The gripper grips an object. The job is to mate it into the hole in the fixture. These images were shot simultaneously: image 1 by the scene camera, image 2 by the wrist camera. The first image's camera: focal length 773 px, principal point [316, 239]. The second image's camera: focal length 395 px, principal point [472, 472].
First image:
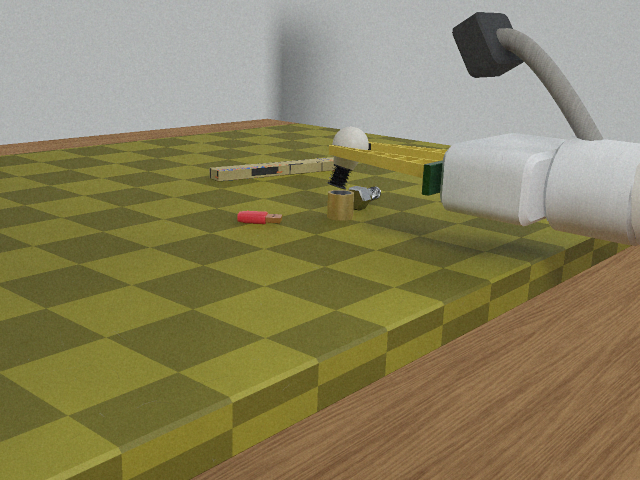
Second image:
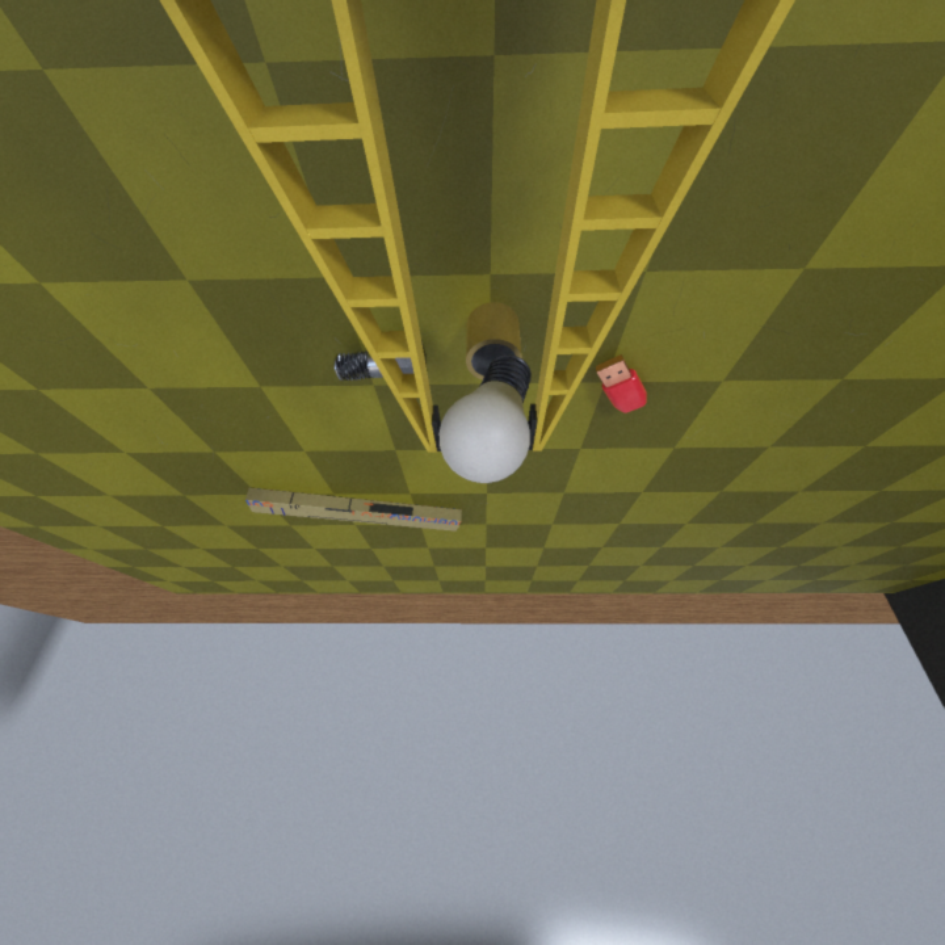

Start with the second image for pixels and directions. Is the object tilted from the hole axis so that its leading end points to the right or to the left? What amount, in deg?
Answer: right, 16°

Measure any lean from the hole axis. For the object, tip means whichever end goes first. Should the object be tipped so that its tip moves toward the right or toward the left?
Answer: Its tip should move toward the left.

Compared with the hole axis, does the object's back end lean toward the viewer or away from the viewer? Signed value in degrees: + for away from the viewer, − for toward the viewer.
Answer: -9

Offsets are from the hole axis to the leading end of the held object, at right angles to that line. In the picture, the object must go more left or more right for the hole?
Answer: More left
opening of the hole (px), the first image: [341, 192]
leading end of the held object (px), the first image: [336, 186]
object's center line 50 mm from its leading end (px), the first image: [356, 127]
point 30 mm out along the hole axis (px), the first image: [342, 156]
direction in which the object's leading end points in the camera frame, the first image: [-0.32, 0.94, 0.13]
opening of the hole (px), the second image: [493, 361]
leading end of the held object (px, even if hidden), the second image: [510, 372]
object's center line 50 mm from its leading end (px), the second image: [471, 470]
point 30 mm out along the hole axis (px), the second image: [495, 422]
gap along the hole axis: 5.8 mm
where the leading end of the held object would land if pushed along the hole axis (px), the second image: [509, 361]
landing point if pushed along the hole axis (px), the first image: [336, 193]

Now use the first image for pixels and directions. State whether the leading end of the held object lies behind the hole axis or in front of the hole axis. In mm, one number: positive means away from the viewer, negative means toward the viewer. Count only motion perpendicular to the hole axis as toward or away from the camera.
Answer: -4.6

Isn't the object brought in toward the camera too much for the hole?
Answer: Yes
